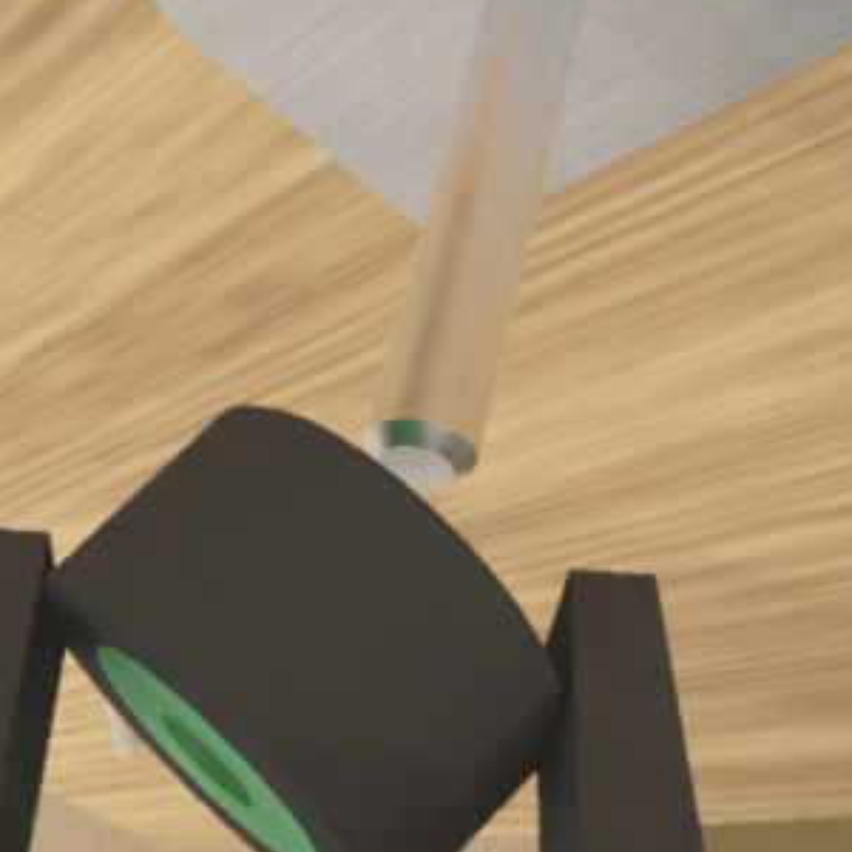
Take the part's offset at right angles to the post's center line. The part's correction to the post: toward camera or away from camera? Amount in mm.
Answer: Away from camera, 3.1 mm.
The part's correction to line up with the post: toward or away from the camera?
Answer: Away
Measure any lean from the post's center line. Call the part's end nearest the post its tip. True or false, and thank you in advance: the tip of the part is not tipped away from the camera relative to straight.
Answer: True
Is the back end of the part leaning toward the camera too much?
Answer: No
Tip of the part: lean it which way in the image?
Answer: Left
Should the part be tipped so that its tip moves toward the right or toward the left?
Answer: Its tip should move toward the left.
